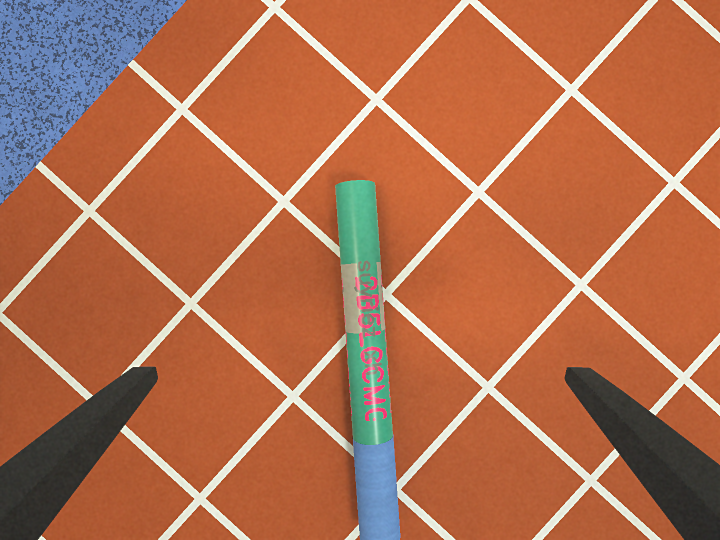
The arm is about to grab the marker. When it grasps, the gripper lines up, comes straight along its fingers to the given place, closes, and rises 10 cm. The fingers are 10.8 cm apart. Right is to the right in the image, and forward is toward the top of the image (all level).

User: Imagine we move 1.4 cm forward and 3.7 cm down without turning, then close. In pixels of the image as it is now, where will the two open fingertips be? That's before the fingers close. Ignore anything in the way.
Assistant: (212, 305) and (509, 305)

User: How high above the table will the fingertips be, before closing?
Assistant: 2.1 cm

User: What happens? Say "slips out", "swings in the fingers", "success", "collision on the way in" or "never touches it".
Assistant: never touches it

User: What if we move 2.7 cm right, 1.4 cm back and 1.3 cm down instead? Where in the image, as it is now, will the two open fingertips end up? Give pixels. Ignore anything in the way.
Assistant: (269, 407) and (631, 407)

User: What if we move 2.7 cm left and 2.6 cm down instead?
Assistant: (118, 351) and (441, 351)

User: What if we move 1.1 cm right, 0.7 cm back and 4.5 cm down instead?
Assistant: (249, 360) and (530, 360)

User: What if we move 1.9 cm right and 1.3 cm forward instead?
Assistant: (228, 325) and (637, 325)

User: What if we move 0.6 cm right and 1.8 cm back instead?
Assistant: (178, 440) and (587, 441)

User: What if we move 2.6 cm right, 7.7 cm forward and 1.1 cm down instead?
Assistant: (264, 102) and (631, 102)
